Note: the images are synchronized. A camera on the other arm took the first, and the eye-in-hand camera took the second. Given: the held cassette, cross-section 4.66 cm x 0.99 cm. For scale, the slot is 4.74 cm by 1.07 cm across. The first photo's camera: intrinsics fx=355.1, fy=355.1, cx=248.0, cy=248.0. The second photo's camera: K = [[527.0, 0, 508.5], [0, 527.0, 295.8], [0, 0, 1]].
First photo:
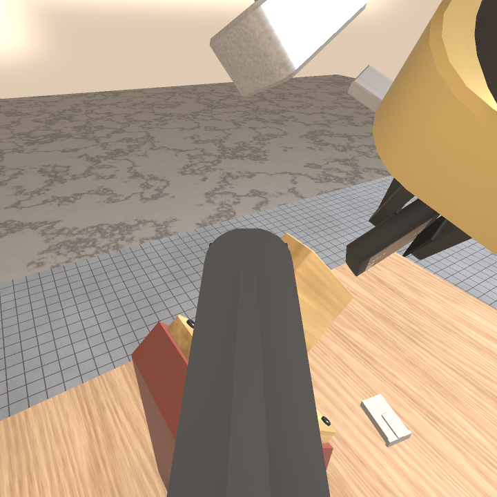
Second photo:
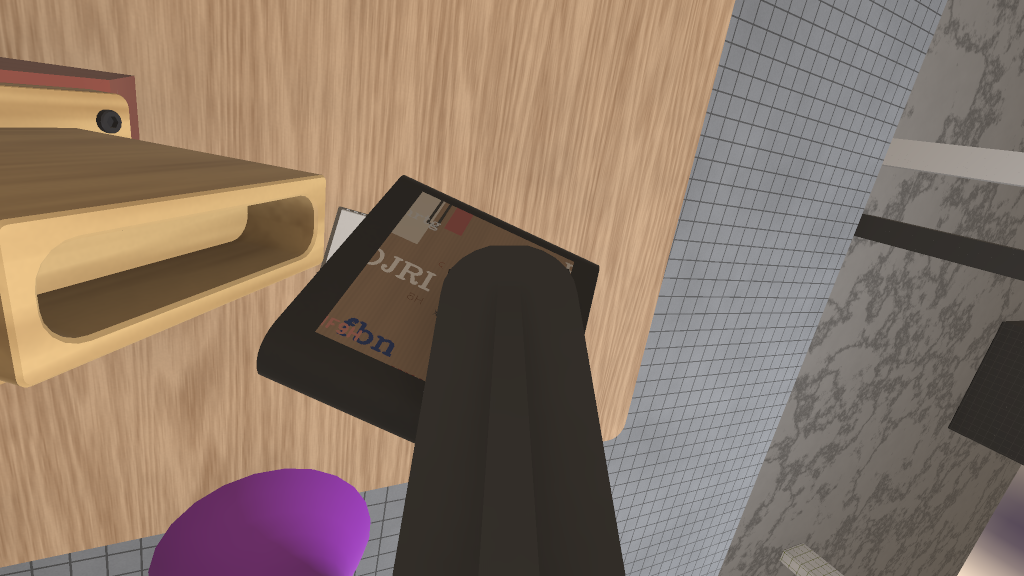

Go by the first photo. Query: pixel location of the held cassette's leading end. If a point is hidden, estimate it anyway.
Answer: (352, 262)
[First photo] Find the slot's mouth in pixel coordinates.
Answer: (323, 267)
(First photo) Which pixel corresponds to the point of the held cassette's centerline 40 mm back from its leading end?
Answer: (425, 215)
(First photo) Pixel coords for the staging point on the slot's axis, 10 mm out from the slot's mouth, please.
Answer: (337, 250)
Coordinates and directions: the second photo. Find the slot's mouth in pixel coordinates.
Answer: (220, 250)
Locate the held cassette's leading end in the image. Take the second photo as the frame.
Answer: (344, 259)
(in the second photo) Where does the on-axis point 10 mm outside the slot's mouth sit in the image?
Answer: (284, 265)
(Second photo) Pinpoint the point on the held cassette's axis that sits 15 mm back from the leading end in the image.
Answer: (429, 297)
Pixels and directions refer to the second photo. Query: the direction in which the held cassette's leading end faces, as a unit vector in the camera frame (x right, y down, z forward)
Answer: [-0.91, -0.42, -0.04]
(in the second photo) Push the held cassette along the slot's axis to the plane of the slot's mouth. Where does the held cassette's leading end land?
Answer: (282, 245)
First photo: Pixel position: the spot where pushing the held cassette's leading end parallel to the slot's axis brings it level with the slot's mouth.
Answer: (336, 280)
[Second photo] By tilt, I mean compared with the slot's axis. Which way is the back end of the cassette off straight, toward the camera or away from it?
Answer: Away from the camera, by 12°.
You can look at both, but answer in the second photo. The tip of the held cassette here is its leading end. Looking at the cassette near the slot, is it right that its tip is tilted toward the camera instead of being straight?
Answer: Yes
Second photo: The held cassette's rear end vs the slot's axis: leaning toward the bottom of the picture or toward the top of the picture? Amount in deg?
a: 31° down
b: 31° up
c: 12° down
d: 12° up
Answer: c
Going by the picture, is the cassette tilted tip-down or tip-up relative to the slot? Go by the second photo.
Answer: tip-up
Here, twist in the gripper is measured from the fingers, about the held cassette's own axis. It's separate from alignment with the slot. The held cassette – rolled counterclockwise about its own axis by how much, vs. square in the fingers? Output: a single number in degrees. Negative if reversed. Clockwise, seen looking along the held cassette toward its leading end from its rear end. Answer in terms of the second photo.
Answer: -11
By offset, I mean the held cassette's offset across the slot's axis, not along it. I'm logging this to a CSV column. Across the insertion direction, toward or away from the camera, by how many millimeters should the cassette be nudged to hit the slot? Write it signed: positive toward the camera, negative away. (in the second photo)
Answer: 14
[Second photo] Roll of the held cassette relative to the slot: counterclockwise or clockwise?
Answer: counterclockwise
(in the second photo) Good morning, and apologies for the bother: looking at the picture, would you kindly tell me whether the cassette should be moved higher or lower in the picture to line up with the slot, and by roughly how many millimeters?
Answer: Lower, by 3 mm
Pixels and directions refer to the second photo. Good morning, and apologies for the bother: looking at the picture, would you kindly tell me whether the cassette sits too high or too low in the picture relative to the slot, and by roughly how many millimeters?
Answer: Too high, by 3 mm
